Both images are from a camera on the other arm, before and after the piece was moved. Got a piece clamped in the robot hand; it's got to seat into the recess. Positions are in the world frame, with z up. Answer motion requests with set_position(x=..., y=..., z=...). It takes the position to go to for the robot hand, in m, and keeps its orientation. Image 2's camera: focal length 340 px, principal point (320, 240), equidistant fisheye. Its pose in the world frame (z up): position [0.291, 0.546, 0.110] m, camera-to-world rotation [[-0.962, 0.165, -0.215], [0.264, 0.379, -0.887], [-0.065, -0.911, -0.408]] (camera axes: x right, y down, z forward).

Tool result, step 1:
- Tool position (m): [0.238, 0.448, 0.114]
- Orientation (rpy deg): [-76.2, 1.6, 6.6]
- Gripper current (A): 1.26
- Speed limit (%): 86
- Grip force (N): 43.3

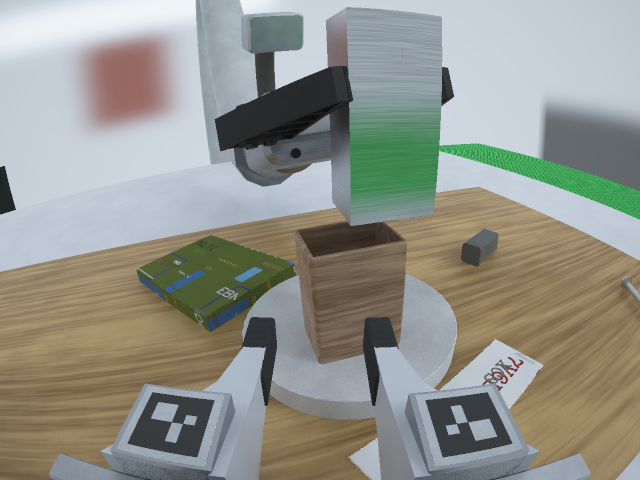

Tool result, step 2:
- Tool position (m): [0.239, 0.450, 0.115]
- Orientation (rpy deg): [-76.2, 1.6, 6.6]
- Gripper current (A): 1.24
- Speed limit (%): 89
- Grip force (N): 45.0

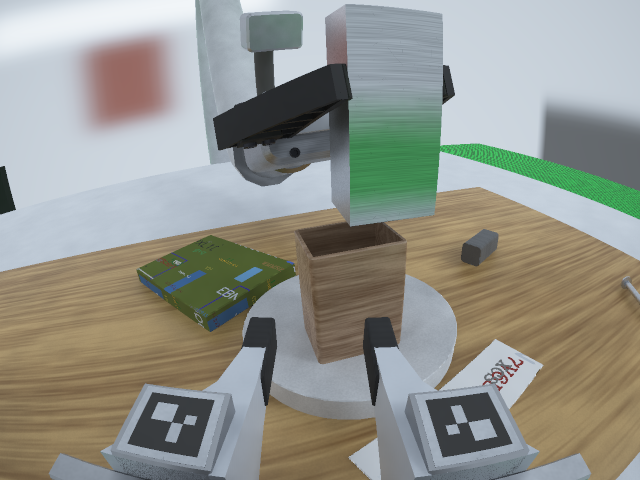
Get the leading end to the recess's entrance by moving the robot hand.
set_position(x=0.253, y=0.450, z=0.107)
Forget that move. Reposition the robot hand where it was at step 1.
set_position(x=0.238, y=0.448, z=0.114)
